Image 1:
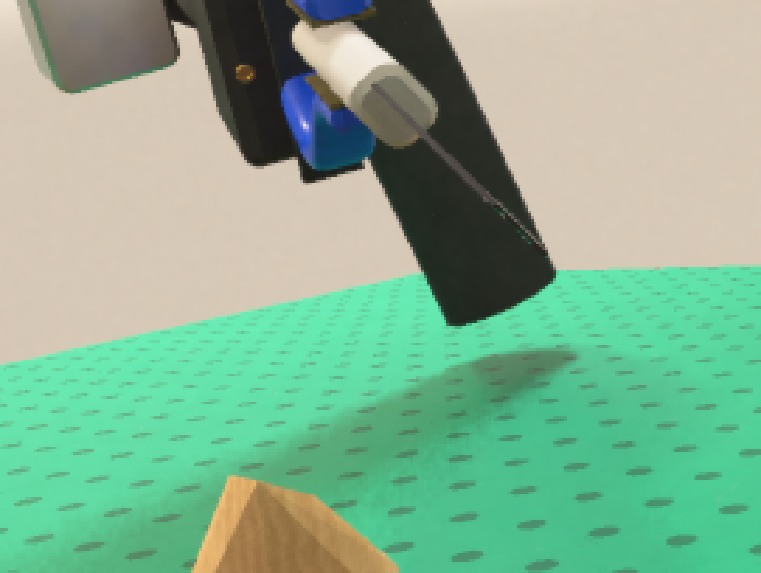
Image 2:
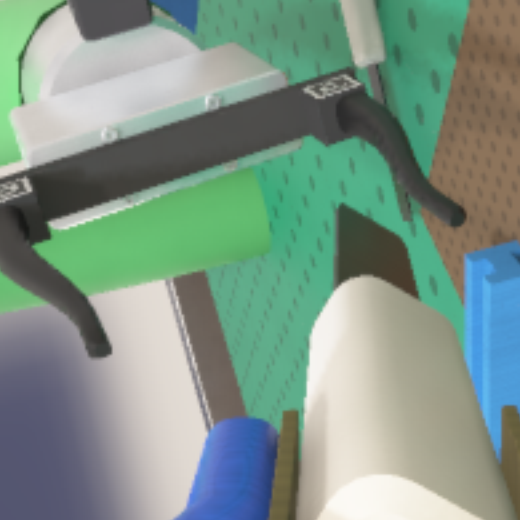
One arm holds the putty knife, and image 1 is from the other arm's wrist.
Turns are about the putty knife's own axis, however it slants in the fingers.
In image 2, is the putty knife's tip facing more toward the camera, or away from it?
Away
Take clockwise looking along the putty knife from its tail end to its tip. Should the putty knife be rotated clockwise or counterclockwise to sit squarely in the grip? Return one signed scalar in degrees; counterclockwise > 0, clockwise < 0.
32
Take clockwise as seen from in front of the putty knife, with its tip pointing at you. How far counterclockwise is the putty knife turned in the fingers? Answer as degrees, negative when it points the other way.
32
